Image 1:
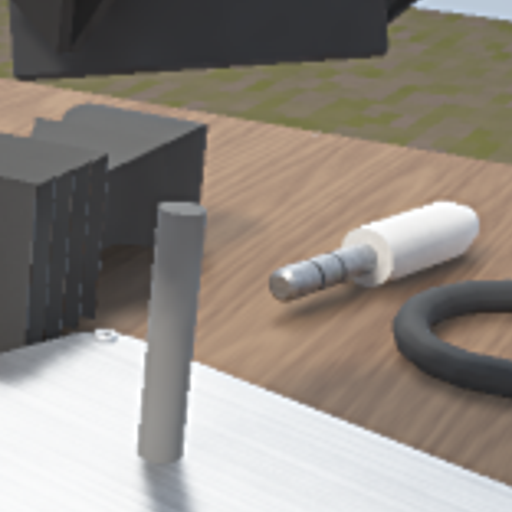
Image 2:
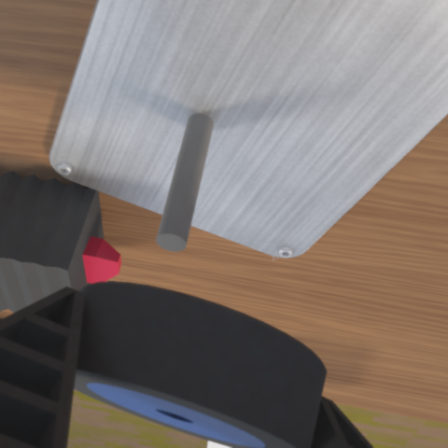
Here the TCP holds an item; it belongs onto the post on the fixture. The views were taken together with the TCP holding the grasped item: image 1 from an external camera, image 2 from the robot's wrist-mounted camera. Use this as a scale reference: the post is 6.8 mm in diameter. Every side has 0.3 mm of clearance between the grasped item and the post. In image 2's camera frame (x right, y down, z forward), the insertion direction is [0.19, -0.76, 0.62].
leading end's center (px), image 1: (200, 69)
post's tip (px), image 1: (183, 208)
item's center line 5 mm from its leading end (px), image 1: (197, 31)
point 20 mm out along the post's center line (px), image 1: (196, 68)
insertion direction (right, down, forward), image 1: [-0.07, 0.96, 0.25]
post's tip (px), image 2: (171, 242)
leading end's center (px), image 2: (200, 333)
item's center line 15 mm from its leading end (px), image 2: (175, 412)
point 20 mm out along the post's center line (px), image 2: (150, 324)
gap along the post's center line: 22 mm
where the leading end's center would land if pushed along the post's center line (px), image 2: (218, 239)
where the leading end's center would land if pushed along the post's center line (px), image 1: (184, 230)
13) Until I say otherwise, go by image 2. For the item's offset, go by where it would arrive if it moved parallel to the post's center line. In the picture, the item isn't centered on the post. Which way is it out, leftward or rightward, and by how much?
Rightward, 10 mm
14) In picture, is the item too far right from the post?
Yes
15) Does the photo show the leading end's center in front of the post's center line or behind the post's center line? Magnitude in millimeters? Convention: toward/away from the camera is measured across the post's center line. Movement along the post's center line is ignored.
in front, 5 mm
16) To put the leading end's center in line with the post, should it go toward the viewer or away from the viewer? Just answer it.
away
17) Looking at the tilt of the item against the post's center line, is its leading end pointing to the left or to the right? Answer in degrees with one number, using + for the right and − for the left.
5.7
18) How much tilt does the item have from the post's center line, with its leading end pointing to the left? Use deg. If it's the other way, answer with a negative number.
-5.7
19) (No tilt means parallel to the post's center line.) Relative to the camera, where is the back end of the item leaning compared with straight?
Away from the camera
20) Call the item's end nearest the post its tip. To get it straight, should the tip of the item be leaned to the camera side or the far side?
Lean it 13.2° to the far side.
